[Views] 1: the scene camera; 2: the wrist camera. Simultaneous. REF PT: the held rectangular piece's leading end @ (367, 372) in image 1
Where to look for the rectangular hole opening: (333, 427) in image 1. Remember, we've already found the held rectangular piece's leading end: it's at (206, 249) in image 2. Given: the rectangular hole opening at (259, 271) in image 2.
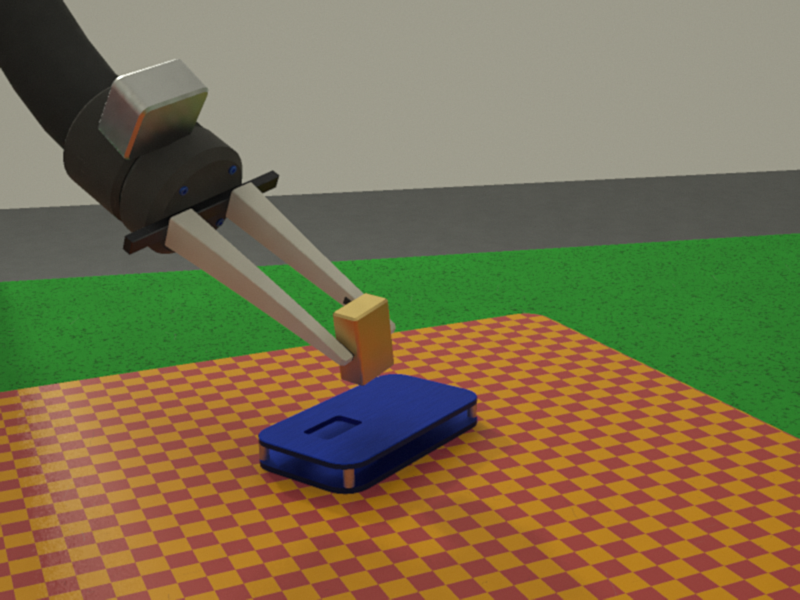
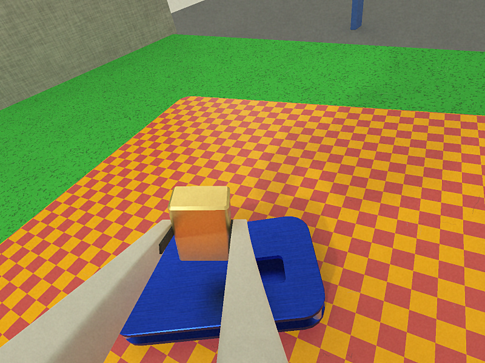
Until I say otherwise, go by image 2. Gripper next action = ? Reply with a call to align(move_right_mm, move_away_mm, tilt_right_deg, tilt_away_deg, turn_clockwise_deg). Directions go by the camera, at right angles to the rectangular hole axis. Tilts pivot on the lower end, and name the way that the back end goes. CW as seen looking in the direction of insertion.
align(22.1, -9.8, -10, 0, -1)
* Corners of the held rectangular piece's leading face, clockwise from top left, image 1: (342, 379), (372, 359), (392, 365), (363, 386)
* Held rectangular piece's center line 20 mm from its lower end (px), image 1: (363, 336)
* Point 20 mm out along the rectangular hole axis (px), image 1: (331, 388)
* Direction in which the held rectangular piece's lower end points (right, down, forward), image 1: [0.09, 0.90, 0.43]
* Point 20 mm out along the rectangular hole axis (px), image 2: (253, 250)
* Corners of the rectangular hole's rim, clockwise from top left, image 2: (234, 260), (282, 254), (286, 282), (234, 288)
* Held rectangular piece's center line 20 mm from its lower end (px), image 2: (203, 222)
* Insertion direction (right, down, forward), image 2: [0.18, 0.73, 0.65]
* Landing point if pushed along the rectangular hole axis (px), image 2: (216, 271)
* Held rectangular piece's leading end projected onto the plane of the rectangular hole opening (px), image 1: (368, 413)
